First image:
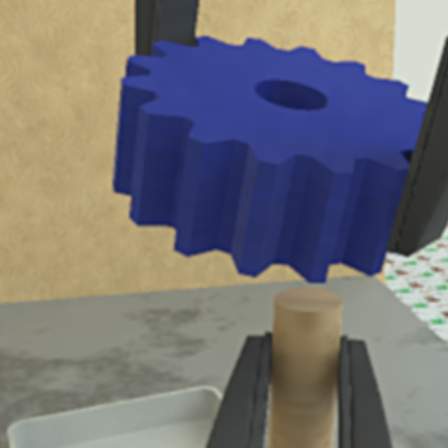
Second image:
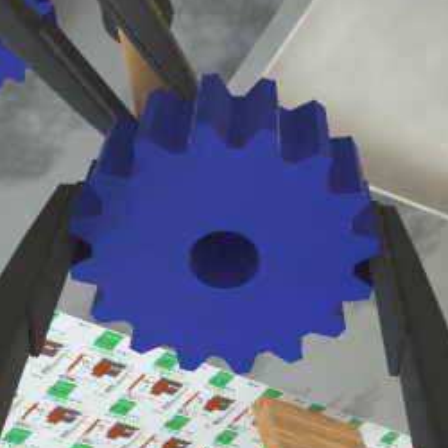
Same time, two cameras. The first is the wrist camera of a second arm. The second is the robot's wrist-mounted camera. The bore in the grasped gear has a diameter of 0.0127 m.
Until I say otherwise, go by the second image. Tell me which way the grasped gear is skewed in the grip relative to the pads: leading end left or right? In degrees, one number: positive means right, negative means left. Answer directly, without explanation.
0
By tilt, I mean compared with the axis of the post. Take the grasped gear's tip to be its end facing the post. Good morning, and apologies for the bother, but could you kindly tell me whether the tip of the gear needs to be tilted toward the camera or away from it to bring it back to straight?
Toward
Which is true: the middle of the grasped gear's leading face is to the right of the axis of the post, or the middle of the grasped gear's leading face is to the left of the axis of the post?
right
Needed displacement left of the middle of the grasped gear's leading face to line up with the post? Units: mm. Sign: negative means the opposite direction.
8
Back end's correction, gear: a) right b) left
a
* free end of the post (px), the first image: (308, 299)
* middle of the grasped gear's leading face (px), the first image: (272, 193)
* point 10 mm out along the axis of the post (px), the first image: (311, 245)
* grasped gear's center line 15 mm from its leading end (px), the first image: (287, 116)
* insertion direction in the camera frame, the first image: [-0.06, 0.96, 0.27]
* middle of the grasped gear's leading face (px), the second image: (229, 199)
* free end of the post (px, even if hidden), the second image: (173, 151)
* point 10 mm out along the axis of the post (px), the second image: (181, 181)
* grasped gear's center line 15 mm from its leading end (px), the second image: (225, 246)
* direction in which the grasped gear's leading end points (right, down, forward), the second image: [-0.02, -0.45, 0.89]
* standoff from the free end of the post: 18 mm
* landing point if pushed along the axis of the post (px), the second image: (210, 143)
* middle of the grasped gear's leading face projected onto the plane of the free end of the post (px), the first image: (268, 290)
